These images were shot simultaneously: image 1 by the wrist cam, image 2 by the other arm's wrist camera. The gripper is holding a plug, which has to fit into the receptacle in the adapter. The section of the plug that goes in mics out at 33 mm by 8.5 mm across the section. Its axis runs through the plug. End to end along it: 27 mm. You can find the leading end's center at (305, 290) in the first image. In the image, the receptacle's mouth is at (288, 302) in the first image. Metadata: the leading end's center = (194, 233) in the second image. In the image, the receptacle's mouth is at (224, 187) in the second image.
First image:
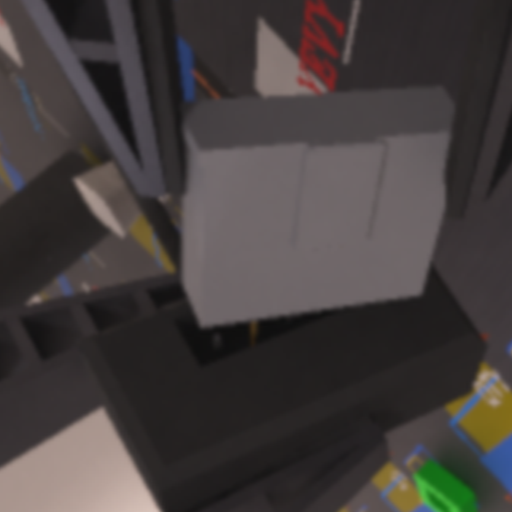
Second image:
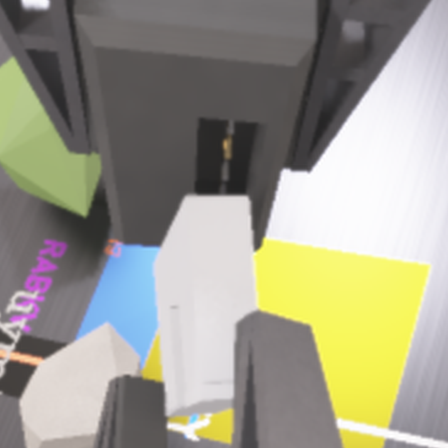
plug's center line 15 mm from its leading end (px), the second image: (202, 330)

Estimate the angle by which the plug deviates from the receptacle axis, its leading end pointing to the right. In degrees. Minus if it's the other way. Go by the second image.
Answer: -7

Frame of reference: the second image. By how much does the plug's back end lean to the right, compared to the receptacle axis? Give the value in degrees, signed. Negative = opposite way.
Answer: 7
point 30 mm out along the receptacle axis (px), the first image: (288, 149)
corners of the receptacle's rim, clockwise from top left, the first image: (172, 319), (370, 242), (399, 286), (200, 367)
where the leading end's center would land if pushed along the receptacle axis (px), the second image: (196, 186)
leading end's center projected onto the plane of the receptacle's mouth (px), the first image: (304, 323)
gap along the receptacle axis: 7.8 mm

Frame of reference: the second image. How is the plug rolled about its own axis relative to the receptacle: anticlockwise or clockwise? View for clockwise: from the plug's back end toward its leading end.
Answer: clockwise

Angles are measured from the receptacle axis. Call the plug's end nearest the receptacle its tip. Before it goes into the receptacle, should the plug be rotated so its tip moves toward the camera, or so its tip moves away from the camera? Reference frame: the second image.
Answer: It should be rotated so its tip moves away from the camera.

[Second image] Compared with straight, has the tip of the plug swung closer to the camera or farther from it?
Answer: closer
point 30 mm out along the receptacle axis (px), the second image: (219, 373)

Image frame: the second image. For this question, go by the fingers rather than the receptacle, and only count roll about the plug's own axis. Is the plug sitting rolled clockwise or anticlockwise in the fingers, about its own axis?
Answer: anticlockwise
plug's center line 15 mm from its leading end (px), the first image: (317, 201)

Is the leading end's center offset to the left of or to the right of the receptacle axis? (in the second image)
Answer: left

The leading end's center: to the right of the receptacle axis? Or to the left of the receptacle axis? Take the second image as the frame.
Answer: left

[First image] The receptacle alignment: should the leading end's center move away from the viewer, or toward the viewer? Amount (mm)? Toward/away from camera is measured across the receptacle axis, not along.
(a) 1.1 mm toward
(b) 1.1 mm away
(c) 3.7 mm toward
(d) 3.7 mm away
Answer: d

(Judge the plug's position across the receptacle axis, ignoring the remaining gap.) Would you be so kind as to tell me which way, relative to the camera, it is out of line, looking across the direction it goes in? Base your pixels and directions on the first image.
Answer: Toward the camera
